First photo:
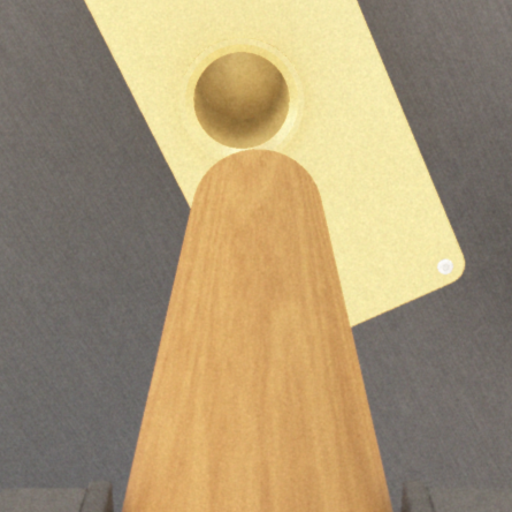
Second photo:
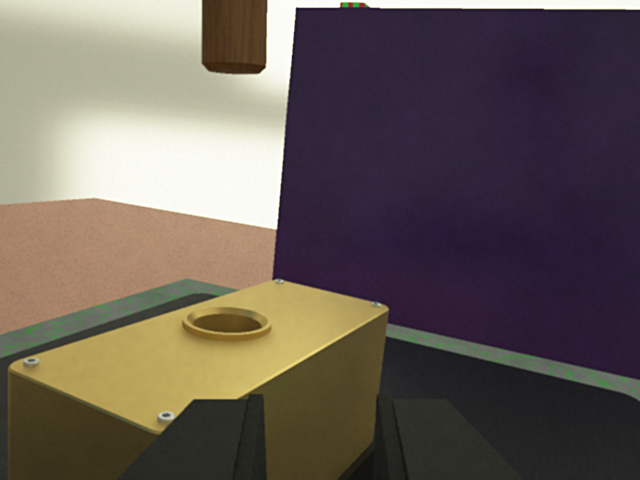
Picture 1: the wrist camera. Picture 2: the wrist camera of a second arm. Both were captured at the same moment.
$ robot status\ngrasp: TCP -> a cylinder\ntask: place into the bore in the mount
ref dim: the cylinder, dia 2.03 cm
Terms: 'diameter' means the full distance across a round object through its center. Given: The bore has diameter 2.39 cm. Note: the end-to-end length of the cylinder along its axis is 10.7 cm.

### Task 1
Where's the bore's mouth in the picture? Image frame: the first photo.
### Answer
[241, 102]
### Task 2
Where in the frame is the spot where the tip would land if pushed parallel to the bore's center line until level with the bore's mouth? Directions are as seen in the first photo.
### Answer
[249, 122]
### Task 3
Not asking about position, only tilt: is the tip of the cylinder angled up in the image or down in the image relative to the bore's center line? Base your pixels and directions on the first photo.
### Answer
up
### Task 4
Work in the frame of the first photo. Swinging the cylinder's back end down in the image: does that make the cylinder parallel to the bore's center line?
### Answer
no
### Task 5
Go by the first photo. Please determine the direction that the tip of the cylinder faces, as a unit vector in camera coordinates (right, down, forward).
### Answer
[0.00, -0.35, 0.94]
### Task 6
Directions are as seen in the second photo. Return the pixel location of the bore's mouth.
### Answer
[227, 319]
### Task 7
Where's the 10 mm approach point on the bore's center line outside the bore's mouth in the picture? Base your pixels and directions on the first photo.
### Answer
[242, 108]
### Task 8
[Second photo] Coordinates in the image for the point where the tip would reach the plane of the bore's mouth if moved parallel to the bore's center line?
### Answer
[217, 322]
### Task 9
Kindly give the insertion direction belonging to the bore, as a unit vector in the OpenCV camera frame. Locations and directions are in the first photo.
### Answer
[-0.02, -0.30, 0.95]
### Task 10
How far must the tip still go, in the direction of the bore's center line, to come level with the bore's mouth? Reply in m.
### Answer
0.0827 m
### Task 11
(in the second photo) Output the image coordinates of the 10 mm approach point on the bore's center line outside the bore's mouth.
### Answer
[229, 291]
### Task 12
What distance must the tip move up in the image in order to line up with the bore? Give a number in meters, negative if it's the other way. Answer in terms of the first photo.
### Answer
0.0050
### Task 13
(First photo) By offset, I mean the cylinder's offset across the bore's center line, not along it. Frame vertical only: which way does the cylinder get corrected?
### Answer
Toward the top
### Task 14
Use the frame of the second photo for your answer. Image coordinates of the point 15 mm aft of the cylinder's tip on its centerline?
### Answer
[234, 22]
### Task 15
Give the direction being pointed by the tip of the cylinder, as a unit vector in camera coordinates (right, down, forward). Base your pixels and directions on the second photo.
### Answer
[-0.04, 0.98, 0.19]
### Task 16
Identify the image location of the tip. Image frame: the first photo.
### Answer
[257, 208]
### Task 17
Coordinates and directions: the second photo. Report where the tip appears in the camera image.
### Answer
[234, 72]
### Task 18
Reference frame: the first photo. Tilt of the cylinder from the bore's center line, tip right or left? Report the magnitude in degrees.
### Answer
right, 1.4 deg
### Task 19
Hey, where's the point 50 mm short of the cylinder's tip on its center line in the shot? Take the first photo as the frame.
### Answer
[257, 358]
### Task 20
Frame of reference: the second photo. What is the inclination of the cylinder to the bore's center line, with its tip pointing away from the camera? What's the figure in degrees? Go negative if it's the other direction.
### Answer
0.3
